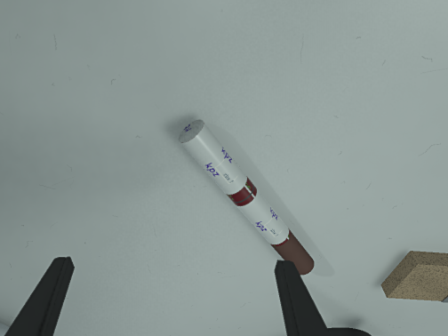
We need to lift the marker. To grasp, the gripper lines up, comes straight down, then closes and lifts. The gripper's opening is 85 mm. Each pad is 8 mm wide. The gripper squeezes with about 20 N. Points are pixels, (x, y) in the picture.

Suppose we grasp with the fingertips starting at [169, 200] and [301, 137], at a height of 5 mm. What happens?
It's held firmly, and lifts cleanly.
